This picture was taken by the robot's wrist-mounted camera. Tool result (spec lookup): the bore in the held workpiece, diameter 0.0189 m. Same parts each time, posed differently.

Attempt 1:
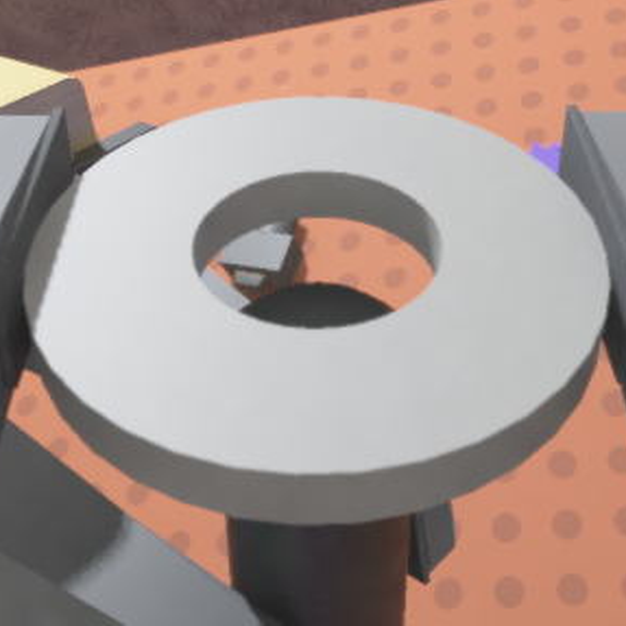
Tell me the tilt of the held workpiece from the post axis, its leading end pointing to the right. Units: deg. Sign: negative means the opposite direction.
0
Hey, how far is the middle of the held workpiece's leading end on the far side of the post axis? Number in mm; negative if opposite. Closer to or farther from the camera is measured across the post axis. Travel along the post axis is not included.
1.1
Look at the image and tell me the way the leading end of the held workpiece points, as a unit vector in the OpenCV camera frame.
[0.00, 0.86, 0.51]

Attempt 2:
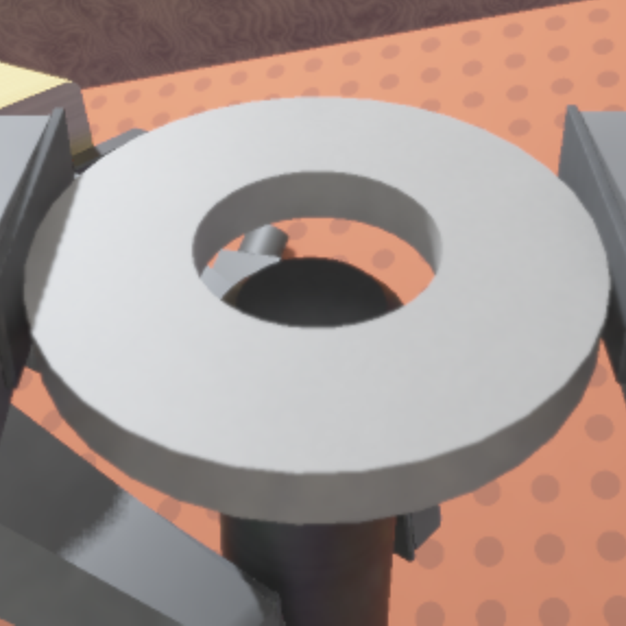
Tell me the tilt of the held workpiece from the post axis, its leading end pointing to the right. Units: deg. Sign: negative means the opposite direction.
1
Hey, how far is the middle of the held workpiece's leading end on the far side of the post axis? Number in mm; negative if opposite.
-3.0
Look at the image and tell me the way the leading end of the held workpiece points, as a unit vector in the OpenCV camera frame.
[0.00, 0.86, 0.51]

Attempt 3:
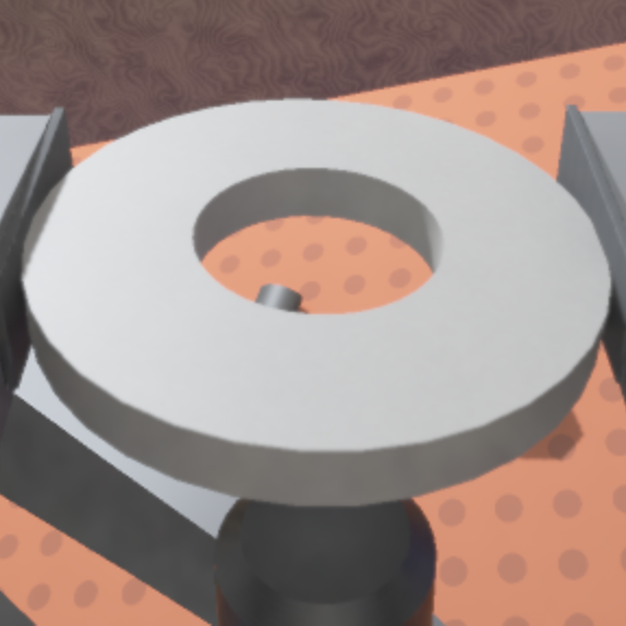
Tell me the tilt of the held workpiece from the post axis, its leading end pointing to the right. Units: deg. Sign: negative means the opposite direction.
-3
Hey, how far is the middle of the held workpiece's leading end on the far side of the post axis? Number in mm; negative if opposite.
12.3
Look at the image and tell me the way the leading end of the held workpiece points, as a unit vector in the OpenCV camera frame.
[-0.05, 0.88, 0.47]

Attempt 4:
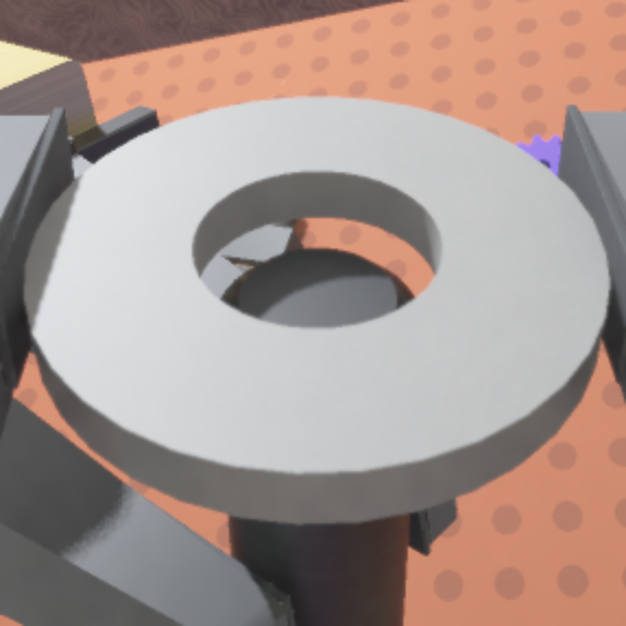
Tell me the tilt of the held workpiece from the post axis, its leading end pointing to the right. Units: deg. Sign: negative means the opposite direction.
0
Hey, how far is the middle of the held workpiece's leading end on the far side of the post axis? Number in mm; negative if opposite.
0.0
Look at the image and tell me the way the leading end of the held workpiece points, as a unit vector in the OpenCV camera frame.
[0.00, 0.86, 0.51]

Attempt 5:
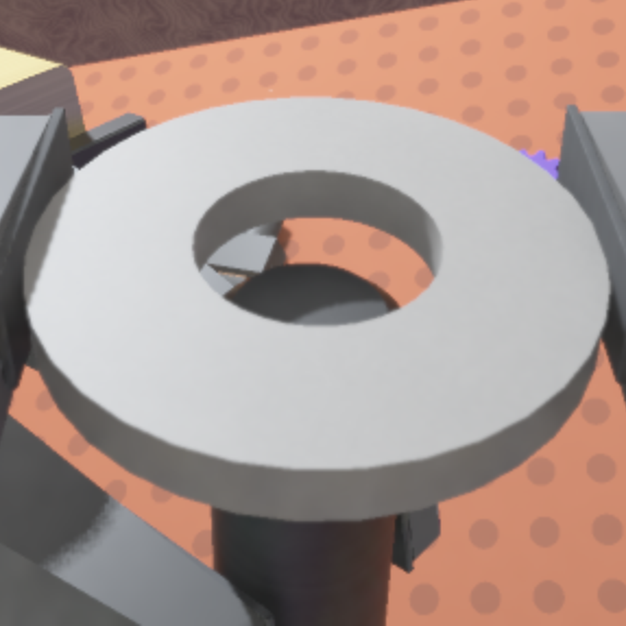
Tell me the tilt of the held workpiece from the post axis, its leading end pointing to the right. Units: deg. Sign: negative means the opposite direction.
0
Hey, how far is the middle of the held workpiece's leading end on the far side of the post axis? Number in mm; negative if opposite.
0.6
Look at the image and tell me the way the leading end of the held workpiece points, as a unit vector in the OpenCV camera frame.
[-0.03, 0.86, 0.51]

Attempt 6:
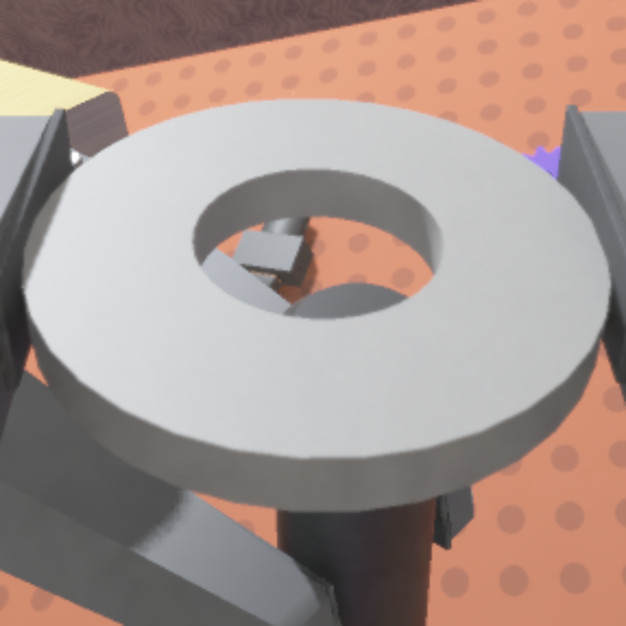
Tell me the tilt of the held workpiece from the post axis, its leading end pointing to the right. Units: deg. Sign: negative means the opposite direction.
-2
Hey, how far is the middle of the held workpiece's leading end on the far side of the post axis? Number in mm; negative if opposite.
-9.4
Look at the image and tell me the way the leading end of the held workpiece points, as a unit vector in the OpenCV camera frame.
[-0.04, 0.87, 0.48]

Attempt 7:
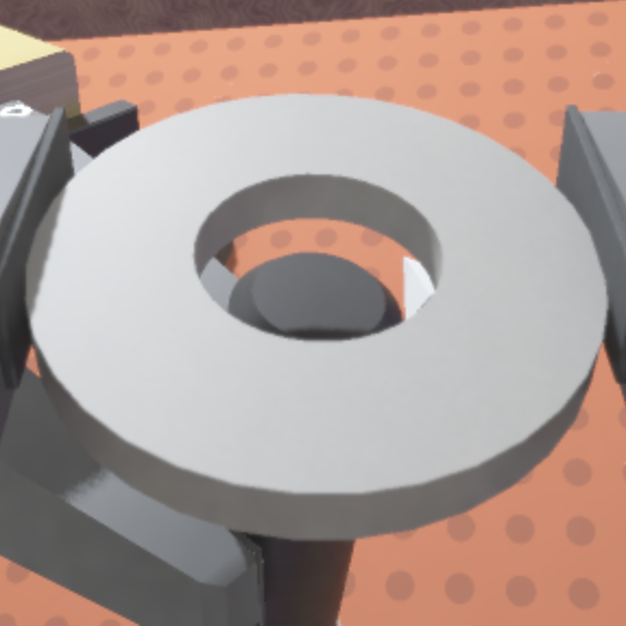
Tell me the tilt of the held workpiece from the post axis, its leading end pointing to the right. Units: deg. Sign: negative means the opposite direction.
5
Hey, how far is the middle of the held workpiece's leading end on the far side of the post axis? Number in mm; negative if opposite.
-11.6
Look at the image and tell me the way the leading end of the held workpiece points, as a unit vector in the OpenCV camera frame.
[-0.04, 0.83, 0.55]

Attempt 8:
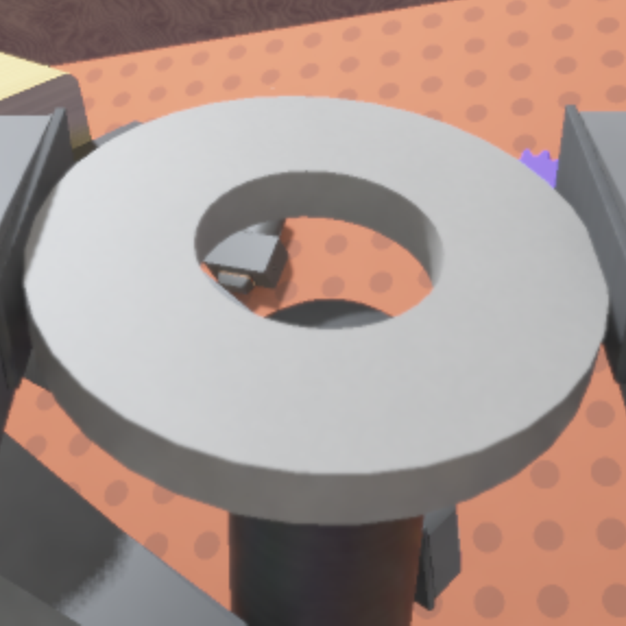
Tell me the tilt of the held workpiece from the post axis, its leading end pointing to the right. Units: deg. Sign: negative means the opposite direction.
-3
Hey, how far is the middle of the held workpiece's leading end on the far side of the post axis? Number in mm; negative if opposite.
4.4
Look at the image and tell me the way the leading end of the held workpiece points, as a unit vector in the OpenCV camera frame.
[-0.08, 0.86, 0.51]
